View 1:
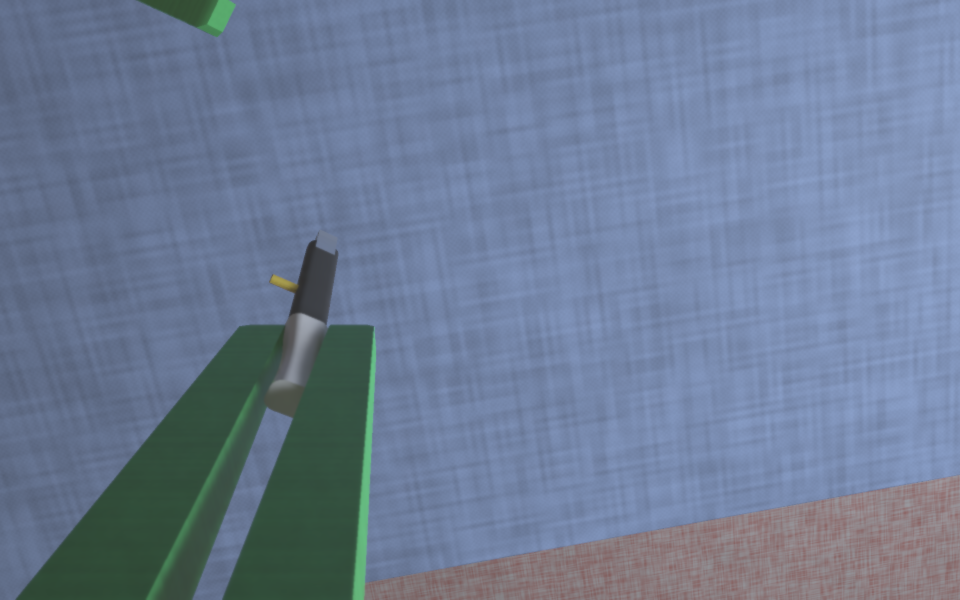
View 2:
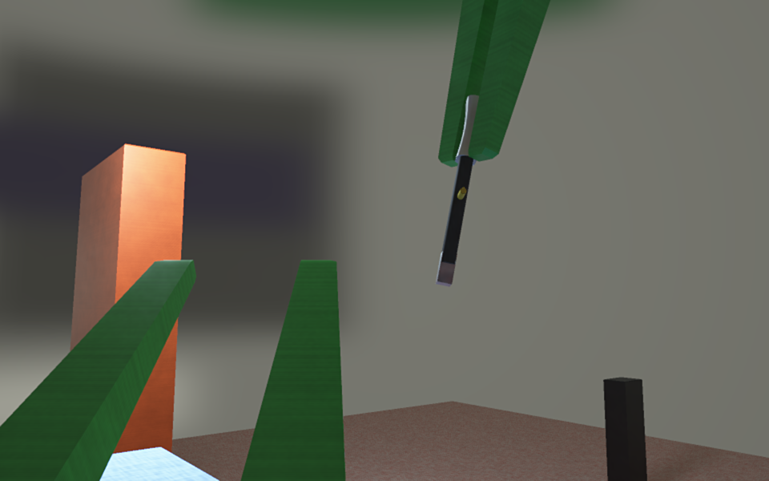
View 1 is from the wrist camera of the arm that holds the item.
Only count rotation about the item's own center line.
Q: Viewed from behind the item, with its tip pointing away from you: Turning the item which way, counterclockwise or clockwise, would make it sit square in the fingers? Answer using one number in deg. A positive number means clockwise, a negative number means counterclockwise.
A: -30
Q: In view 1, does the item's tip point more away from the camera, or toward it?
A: away
